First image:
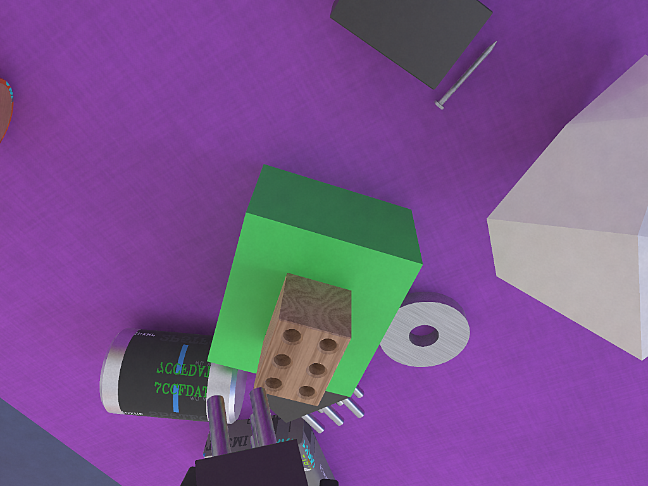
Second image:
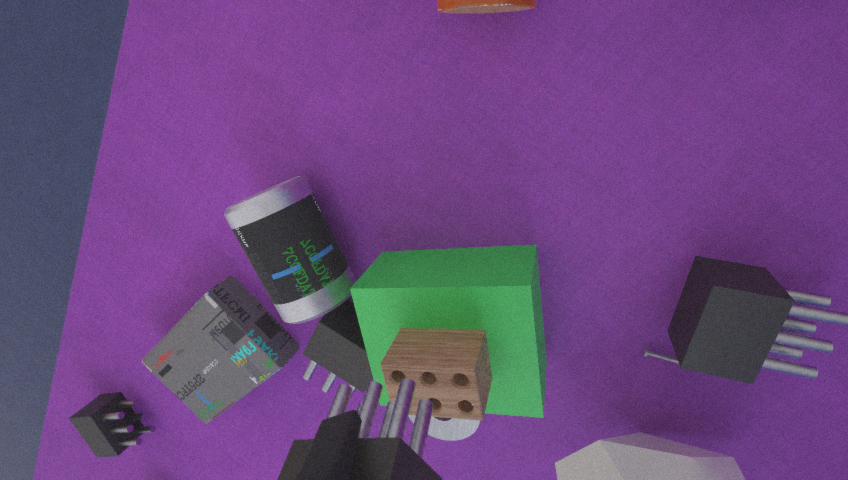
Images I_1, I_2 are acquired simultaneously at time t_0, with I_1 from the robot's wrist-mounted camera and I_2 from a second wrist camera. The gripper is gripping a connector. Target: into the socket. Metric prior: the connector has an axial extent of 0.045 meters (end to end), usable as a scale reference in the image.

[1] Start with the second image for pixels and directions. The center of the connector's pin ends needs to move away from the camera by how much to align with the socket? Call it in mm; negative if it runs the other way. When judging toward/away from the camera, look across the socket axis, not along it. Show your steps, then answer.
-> The second image: leading end at x=385, y=395, socket at x=431, y=392
The first image: leading end at x=237, y=419, socket at x=299, y=366
Let g be the gap along the axis, d the offset away from the second image's camera, and s the offset to the right in the second image
s ≈ -13.9 mm
In the second image it looks 6.3 mm out along the axis: 0.71 g + 0.71 d + 0.04 s = 6.3
In the first image it looks -16.6 mm across the axis (right is positive): 0.76 d + 0.65 s = -16.6
Solving: g = 19.6 mm, d = -10.0 mm
Answer: 10.0

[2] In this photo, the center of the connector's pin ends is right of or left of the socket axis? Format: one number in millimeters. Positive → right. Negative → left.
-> -13.9

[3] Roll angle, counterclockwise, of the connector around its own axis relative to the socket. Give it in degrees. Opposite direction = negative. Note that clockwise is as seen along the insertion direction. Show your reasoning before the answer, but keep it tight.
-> Across its leading end, its midline runs from x=351, y=397 to x=422, y=392
Matched to the socket, that would run from x=347, y=393 to x=425, y=397
So it's rolled about 13° counterclockwise
Answer: 13

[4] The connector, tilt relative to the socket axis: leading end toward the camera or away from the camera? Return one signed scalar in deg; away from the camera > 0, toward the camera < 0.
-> -17

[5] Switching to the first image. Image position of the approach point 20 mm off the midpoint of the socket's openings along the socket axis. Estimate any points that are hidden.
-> x=293, y=418

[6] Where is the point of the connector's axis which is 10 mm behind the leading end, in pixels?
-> x=242, y=450

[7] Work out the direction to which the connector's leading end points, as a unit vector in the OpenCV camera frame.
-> [-0.27, -0.61, 0.75]

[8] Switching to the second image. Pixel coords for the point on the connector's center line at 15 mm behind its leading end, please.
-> x=372, y=441

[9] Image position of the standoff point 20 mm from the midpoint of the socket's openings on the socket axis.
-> x=414, y=434

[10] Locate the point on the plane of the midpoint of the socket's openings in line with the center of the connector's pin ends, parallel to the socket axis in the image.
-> x=404, y=357

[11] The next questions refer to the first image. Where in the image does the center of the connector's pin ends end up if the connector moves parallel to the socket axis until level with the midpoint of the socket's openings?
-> x=249, y=369

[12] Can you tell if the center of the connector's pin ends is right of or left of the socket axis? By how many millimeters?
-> 16.3 mm left

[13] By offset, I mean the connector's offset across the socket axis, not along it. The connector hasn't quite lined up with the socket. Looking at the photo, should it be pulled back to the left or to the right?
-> It should be pulled back to the right.
